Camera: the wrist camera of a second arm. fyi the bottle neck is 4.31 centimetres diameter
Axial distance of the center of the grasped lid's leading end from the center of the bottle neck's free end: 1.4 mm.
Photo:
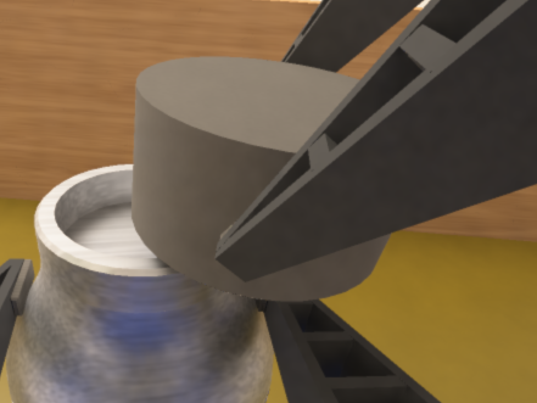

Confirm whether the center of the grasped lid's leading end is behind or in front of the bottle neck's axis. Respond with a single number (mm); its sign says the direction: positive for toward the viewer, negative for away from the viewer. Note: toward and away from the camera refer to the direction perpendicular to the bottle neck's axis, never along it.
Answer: +3
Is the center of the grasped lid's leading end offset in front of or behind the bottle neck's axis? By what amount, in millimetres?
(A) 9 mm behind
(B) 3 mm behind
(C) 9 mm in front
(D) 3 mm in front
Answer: D
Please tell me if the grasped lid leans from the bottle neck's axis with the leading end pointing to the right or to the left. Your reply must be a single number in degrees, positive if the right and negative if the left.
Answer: -3
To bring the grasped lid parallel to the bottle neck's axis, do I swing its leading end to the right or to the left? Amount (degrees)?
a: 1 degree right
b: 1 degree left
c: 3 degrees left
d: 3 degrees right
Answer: d
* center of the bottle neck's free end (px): (142, 206)
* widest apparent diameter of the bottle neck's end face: 204 px
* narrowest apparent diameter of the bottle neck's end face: 105 px
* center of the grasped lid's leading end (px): (252, 217)
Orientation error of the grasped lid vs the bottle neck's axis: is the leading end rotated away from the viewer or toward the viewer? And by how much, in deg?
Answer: away, 1 degree
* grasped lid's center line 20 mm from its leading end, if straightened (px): (270, 115)
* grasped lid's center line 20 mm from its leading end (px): (277, 117)
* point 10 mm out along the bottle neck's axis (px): (142, 161)
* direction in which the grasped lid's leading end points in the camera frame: [-0.10, 0.79, 0.60]
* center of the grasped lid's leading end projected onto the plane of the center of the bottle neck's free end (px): (251, 224)
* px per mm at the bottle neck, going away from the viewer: 2.5
